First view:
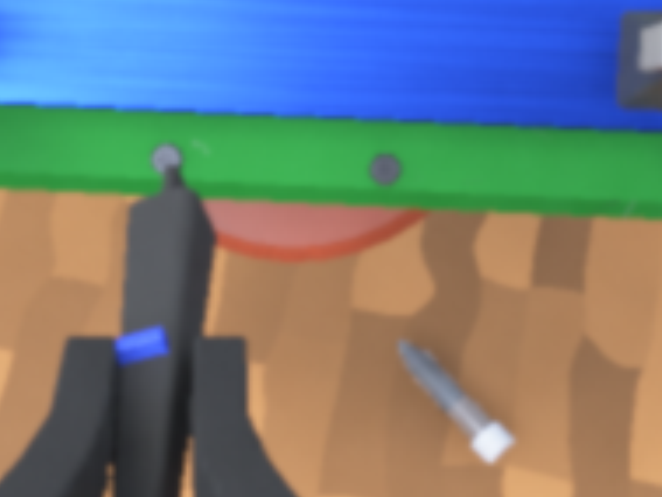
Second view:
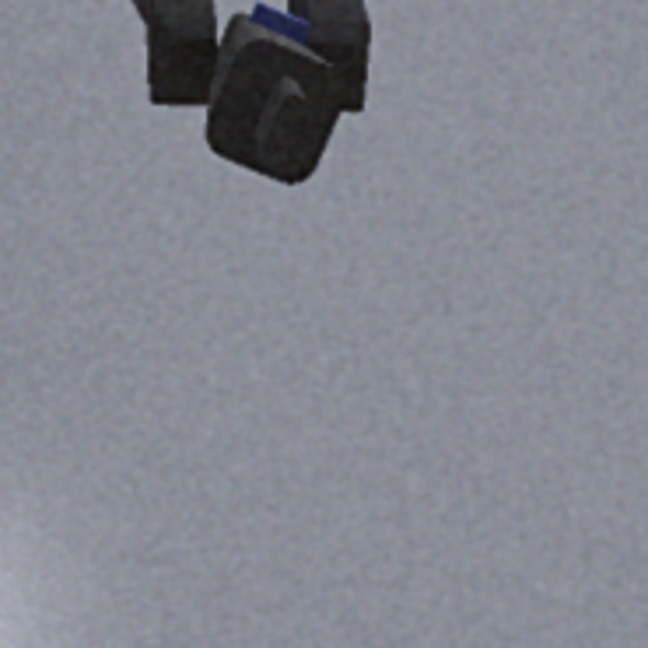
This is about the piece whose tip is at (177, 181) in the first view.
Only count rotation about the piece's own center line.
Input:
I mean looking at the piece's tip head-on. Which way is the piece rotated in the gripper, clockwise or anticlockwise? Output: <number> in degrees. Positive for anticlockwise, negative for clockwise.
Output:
-21
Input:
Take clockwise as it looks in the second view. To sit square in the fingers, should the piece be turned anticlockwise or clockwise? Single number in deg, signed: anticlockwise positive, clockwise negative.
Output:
21
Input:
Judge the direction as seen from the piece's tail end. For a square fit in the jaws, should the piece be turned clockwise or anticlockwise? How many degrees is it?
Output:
21 degrees clockwise
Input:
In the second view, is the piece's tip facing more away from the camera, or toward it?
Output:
toward
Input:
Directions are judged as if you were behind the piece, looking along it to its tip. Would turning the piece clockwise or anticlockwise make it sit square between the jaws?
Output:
clockwise
